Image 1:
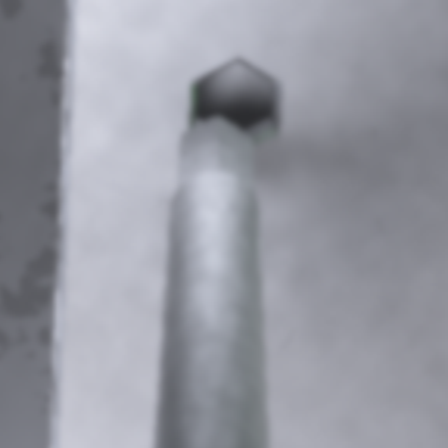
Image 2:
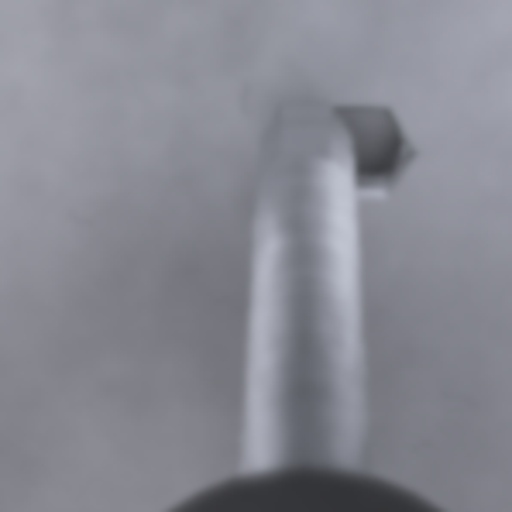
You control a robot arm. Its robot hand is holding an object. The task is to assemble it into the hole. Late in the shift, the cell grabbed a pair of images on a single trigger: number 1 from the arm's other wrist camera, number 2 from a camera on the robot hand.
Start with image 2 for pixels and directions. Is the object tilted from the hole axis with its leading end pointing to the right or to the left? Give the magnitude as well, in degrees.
left, 1°
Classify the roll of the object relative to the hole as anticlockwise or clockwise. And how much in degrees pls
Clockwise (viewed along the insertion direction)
0°
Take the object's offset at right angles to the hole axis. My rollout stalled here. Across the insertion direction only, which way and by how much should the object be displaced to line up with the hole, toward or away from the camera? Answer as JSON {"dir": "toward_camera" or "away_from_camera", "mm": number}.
{"dir": "away_from_camera", "mm": 1}
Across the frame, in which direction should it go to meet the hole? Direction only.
right
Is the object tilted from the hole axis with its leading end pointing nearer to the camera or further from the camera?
further
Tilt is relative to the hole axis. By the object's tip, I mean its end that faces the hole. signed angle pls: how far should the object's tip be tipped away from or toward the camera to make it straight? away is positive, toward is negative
-6°
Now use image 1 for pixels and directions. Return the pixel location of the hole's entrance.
(235, 107)
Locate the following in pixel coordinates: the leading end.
(215, 153)
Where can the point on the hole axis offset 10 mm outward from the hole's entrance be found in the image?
(251, 166)
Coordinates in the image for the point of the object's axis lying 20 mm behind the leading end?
(213, 282)
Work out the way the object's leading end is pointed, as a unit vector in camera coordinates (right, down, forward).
[0.00, -0.23, 0.97]
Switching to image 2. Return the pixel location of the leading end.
(305, 137)
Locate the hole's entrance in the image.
(358, 152)
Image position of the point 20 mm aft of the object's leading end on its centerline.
(305, 278)
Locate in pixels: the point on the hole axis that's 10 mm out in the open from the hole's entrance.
(359, 233)
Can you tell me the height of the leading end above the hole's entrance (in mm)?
0 mm
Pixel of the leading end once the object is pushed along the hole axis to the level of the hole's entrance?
(305, 134)
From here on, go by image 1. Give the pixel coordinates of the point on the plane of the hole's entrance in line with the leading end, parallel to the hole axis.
(214, 151)
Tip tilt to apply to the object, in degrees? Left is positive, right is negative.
+5°
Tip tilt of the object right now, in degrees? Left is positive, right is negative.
-5°
